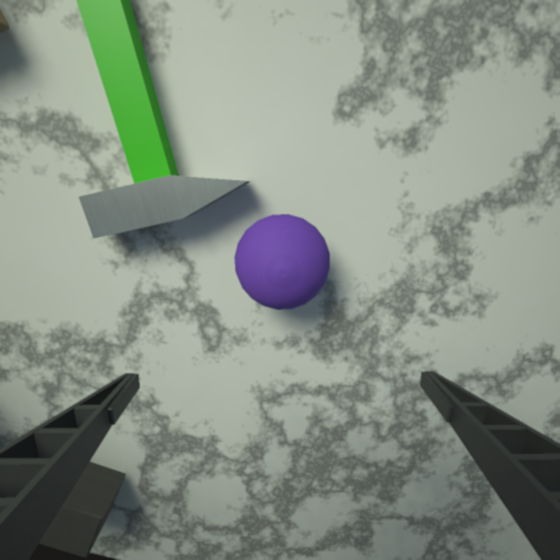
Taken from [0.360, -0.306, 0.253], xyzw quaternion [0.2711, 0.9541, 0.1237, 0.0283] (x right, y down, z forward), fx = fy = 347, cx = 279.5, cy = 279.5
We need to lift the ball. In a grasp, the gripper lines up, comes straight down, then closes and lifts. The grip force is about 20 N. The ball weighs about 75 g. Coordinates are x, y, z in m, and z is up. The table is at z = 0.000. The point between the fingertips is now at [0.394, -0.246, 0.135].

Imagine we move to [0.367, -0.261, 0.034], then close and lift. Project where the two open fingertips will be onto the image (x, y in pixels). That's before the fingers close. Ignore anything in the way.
[220, 258] and [385, 258]

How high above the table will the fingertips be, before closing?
0.034 m

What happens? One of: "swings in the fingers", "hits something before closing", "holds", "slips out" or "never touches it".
holds

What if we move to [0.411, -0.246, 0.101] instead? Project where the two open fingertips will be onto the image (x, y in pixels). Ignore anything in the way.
[139, 358] and [360, 357]

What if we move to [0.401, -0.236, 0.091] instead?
[175, 354] and [382, 353]
